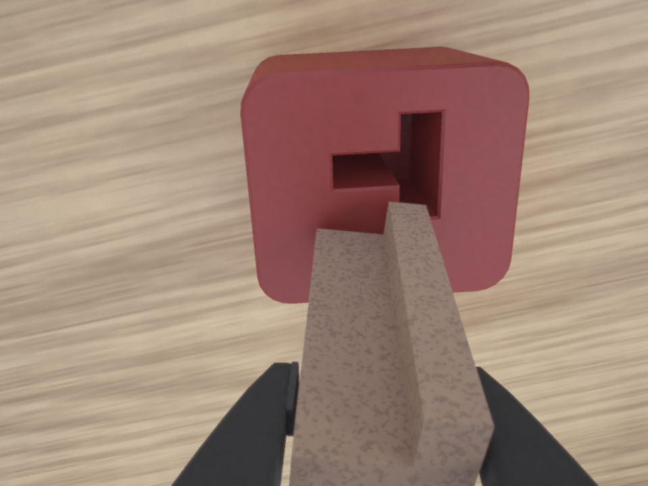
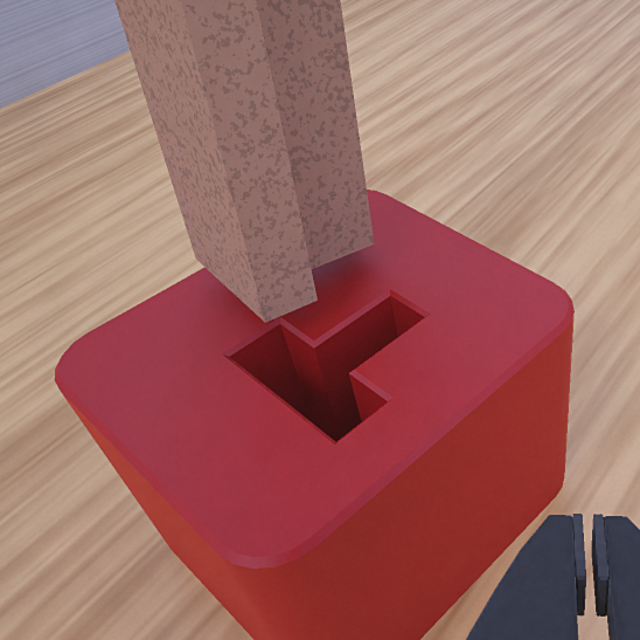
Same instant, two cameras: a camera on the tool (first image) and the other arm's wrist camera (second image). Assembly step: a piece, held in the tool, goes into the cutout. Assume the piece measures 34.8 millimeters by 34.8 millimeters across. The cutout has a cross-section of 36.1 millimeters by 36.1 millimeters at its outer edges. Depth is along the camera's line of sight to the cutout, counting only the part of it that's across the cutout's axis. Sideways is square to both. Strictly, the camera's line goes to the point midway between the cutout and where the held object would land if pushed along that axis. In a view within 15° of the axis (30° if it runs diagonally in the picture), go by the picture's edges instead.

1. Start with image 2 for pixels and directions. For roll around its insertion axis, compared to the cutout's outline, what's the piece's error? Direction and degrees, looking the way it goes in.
Clockwise 7.1°
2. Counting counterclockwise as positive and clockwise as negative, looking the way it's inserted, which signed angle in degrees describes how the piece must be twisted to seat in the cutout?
7.1°
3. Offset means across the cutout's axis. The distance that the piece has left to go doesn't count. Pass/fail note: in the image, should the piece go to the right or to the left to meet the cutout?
To the right
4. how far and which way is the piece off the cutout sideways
5.2 mm left
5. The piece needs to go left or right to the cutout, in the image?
Right
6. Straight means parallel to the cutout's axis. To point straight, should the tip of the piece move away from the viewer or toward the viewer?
away
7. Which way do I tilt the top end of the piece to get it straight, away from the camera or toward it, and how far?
Toward the camera, 6.9 degrees
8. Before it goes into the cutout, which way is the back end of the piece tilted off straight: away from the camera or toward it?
The back end is tilted 6.9° away from the camera.
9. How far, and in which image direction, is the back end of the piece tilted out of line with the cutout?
3.3° to the right
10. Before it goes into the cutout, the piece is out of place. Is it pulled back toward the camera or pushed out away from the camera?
Pushed out
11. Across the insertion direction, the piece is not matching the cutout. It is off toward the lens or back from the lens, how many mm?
Back from the lens, 25.5 mm.
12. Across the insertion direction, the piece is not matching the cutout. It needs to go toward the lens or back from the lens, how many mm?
Toward the lens, 25.5 mm.
